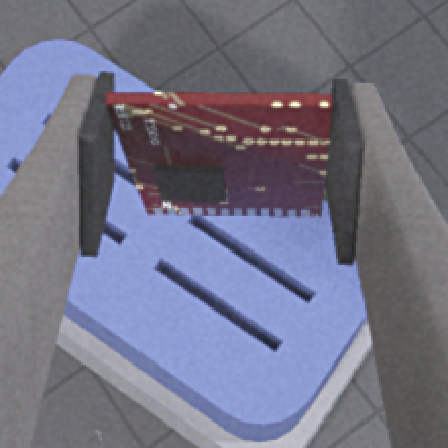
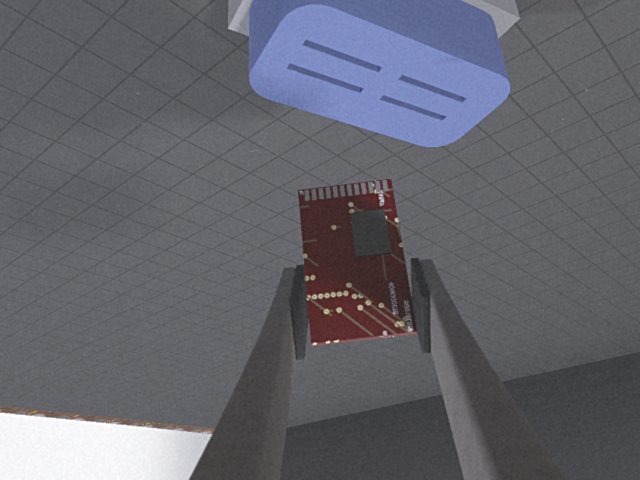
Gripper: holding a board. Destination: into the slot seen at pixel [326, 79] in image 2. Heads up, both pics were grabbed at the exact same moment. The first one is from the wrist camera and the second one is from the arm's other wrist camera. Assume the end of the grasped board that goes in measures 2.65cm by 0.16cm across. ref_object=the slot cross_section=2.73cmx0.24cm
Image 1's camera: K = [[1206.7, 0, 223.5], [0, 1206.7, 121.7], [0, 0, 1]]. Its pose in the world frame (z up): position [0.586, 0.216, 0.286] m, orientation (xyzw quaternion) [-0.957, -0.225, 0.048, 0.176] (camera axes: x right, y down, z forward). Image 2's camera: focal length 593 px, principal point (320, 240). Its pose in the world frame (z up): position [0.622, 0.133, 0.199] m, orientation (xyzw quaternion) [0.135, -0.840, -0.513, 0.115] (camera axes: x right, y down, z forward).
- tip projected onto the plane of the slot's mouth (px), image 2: (334, 69)
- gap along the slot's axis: 43.1 mm
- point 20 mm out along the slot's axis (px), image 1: (251, 226)

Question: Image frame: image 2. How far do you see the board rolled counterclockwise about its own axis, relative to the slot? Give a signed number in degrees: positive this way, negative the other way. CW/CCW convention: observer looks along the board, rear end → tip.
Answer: 33

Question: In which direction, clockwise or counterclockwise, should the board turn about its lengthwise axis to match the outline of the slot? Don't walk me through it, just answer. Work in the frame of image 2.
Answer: clockwise
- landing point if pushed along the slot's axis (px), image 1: (235, 278)
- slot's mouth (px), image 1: (250, 256)
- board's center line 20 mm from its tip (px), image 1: (227, 168)
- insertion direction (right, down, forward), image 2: [-0.05, -0.89, 0.45]

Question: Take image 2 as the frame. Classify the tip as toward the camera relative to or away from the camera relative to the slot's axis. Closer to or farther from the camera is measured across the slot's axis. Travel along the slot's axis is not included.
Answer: toward

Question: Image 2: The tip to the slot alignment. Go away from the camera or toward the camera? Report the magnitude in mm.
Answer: 4.3 mm away
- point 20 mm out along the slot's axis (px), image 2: (330, 129)
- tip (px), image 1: (233, 211)

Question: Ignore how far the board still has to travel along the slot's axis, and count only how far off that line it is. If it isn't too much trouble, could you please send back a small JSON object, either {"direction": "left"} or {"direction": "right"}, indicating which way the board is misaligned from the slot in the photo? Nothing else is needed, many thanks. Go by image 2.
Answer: {"direction": "right"}

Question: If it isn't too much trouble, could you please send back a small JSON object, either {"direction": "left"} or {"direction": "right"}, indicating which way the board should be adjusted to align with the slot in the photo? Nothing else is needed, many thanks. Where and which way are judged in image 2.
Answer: {"direction": "left"}
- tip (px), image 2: (344, 185)
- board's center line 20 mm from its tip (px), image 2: (352, 248)

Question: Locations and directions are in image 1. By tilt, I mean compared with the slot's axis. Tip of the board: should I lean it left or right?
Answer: Left.

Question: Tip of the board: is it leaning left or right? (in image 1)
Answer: Right.
